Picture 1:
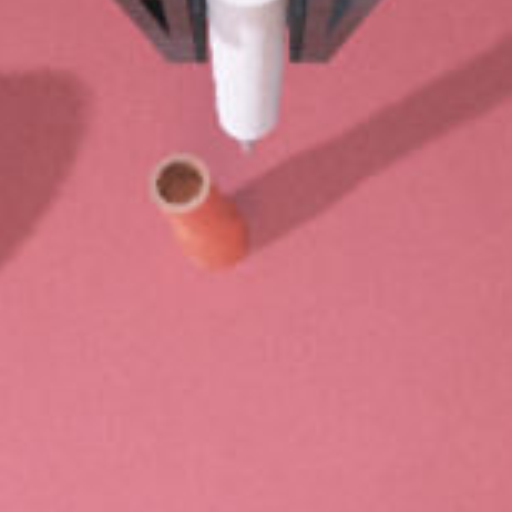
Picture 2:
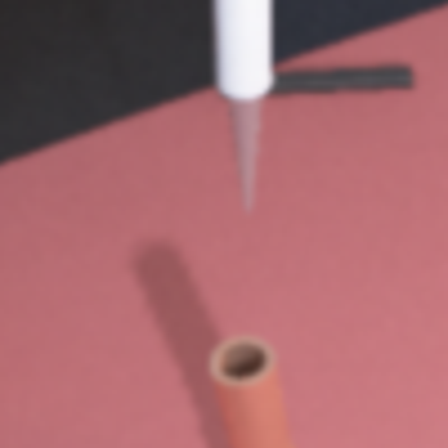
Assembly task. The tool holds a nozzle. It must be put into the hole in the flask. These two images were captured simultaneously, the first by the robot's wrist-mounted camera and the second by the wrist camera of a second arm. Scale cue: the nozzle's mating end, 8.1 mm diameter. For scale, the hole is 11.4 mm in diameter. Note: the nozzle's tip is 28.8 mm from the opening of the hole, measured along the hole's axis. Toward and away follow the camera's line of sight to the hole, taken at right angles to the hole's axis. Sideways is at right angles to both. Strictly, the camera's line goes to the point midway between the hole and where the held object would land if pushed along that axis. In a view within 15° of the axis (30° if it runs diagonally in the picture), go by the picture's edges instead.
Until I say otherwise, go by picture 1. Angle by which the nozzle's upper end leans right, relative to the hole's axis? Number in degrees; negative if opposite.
4
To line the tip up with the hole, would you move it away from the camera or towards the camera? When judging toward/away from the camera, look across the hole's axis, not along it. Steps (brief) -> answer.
Picture 1: tip at [248, 150], hole at [179, 182]
Picture 2: tip at [247, 210], hole at [242, 361]
Let g be the gap along the axis, d the offset away from picture 1's camera, and s the offset to the right in picture 1
s ≈ 17.6 mm
In picture 1 it looks -2.4 mm out along the axis: 0.32 g + 0.94 d - 0.09 s = -2.4
In picture 2 it looks 33.3 mm out along the axis: 0.67 g - 0.1 d + 0.74 s = 33.3
Solving: g = 28.7 mm, d = -10.6 mm
=> Away
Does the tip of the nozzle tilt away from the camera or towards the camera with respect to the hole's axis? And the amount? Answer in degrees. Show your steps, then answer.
Tip at [248, 150]
50 mm back along its center line: [248, 87]
If it were straight, that would be at [214, 67]
The difference has a component of 32.1 px towards the camera
At about 5.21 px/mm, that's 32.1 / 5.21 = 6.2 mm
Its upper end leans asin(6.2 / 50) = 7° that way, so its tip points away from the camera
=> Away, 7°
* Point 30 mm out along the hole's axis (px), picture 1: [155, 146]
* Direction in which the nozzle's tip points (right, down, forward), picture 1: [-0.01, -0.03, 1.00]
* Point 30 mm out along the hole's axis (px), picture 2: [223, 270]
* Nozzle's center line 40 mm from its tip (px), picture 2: [243, 56]
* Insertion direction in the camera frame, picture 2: [0.04, 0.76, 0.65]
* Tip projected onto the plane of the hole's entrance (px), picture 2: [263, 298]
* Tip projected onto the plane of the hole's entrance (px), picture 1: [262, 185]
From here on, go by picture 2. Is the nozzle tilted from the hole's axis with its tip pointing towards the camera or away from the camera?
Towards
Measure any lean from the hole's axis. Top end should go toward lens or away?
toward
